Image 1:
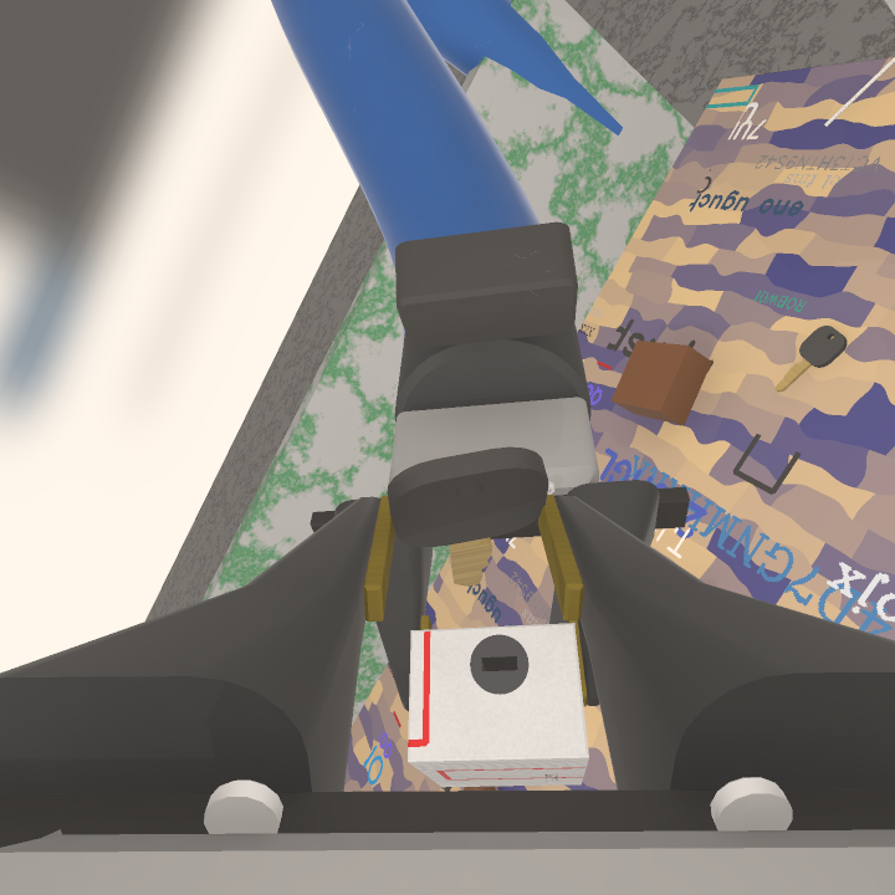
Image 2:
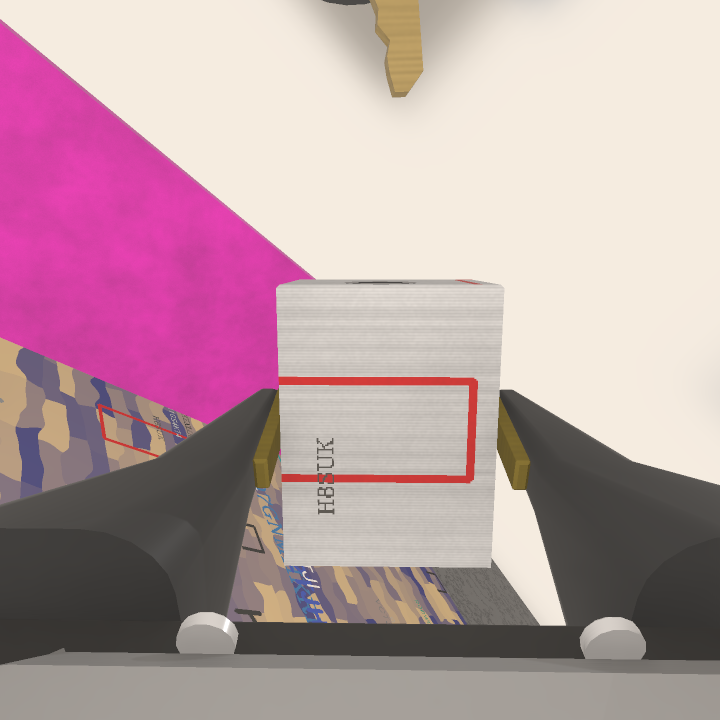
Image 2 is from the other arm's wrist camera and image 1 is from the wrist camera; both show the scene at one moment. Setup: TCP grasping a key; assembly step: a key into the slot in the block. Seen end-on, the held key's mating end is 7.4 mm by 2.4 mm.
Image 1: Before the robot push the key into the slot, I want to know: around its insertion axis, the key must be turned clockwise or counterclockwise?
Clockwise

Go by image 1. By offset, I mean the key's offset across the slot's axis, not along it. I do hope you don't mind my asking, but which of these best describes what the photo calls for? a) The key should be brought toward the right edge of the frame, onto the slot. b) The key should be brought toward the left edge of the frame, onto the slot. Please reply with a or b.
a

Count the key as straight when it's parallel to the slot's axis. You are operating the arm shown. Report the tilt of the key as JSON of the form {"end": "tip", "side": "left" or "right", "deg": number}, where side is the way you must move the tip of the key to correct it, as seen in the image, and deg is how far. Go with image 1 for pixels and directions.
{"end": "tip", "side": "right", "deg": 4}

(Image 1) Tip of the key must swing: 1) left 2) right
2

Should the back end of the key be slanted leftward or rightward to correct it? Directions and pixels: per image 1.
It should be slanted leftward.

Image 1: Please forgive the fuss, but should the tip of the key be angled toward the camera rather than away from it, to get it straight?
Yes

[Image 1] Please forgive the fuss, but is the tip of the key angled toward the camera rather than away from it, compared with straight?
No

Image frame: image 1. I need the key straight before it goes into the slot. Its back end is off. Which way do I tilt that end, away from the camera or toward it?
Away from the camera.

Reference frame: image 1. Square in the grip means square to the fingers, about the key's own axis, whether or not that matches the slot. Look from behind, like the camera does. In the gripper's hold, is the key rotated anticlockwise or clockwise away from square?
It's rotated anticlockwise by 10 degrees.

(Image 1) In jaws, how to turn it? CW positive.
+10°

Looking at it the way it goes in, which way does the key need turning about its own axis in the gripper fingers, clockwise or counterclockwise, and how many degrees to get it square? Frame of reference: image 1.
10° clockwise

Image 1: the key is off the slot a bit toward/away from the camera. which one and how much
away, 9 mm

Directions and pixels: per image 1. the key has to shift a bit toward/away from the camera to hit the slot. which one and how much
toward, 9 mm

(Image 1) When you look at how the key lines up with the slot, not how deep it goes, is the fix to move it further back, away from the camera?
No
